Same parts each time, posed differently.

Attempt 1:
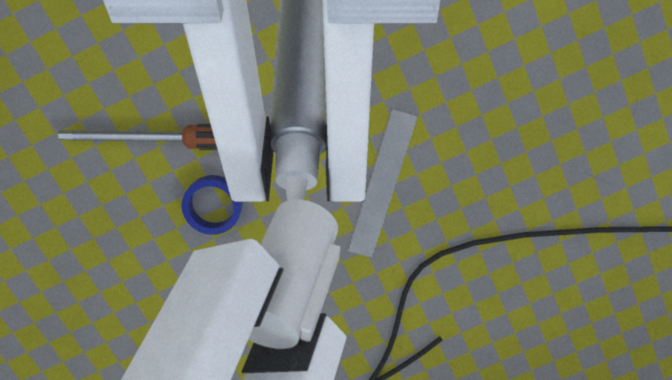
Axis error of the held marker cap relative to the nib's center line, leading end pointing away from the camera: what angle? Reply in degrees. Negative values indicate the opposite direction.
13.3

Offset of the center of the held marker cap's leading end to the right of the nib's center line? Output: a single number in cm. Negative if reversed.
0.33
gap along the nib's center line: 0.57 cm

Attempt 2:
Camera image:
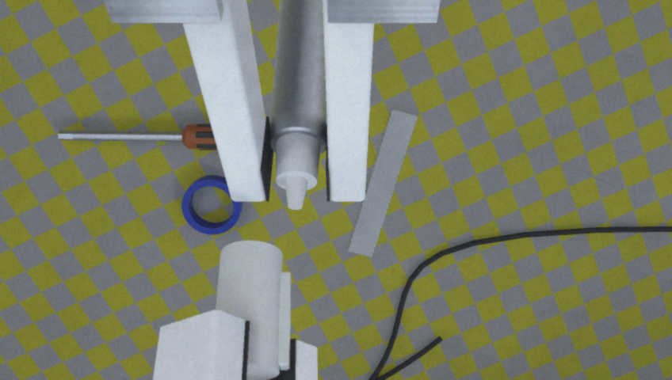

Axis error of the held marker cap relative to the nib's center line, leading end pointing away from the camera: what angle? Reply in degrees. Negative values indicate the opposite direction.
4.3

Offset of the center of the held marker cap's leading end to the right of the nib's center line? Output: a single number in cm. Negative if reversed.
-1.04
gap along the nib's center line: 0.98 cm

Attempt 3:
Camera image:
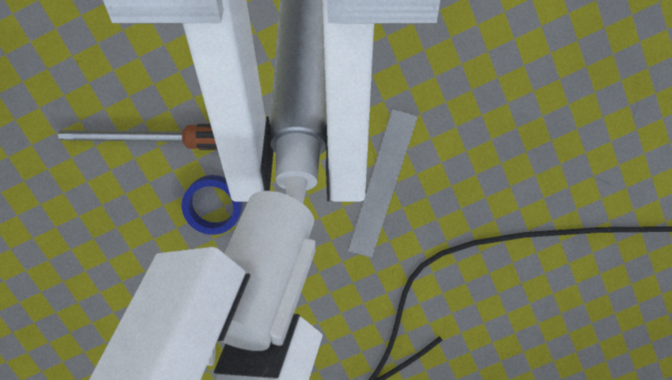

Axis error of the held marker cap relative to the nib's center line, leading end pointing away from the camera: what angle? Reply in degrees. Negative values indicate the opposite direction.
5.4

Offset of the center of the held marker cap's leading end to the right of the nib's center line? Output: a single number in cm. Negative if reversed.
-0.32
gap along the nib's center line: 0.73 cm

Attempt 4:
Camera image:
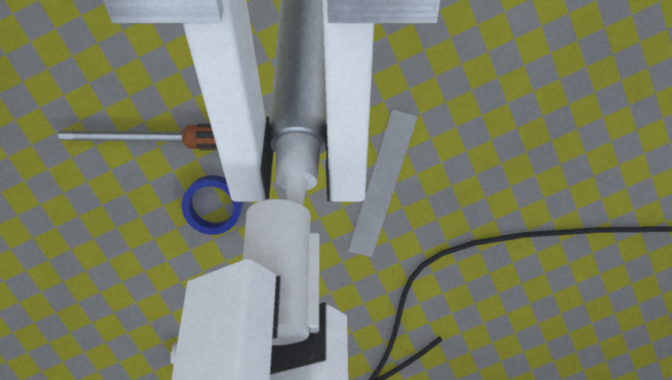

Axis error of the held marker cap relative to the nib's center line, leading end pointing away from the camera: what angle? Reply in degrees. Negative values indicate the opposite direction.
3.2

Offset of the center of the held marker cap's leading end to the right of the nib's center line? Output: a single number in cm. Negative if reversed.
-0.41
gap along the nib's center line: 0.32 cm

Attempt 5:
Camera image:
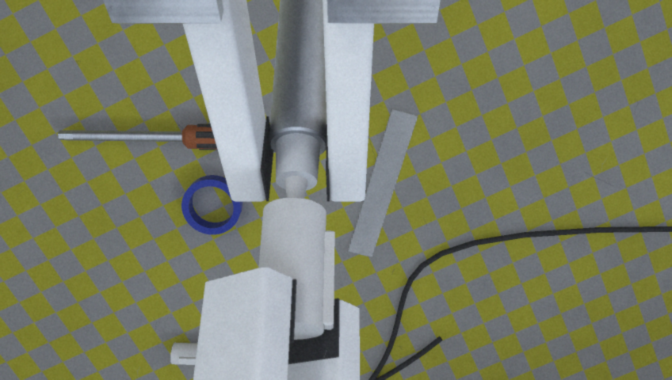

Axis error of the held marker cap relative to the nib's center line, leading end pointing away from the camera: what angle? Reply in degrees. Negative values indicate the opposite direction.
0.0

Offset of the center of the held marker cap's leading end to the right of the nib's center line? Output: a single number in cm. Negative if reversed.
0.00
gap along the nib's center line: 0.13 cm

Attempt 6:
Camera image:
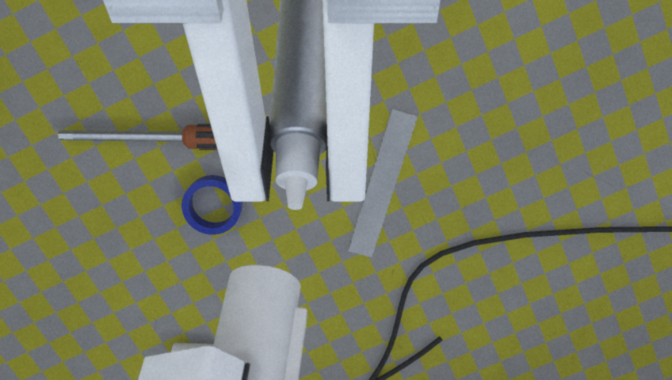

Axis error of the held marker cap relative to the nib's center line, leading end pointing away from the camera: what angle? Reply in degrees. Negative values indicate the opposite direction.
6.5

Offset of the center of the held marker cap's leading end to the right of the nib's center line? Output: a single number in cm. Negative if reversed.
-0.60
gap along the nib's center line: 2.34 cm

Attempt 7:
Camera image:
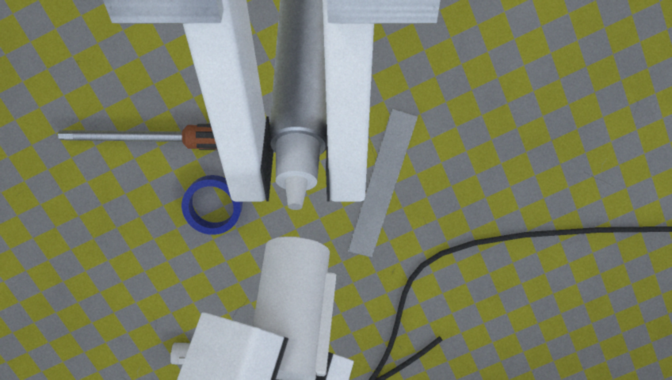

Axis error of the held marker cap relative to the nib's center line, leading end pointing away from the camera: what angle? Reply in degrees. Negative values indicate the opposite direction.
-3.0

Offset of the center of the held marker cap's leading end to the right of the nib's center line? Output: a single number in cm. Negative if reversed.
0.13
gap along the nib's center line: 1.09 cm

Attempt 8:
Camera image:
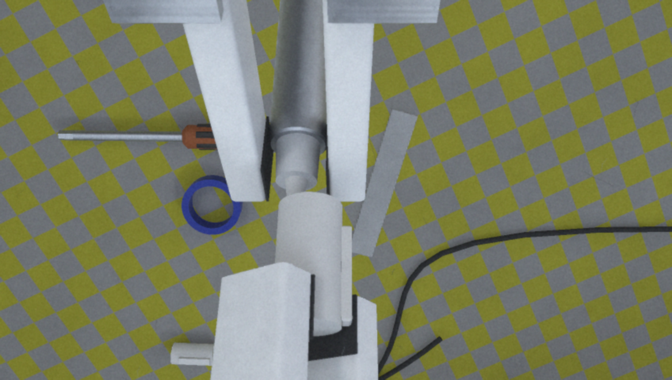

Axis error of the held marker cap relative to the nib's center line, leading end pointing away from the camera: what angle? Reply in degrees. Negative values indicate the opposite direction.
0.0

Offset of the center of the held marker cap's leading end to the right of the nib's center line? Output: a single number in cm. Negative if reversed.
0.40
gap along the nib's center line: 0.12 cm
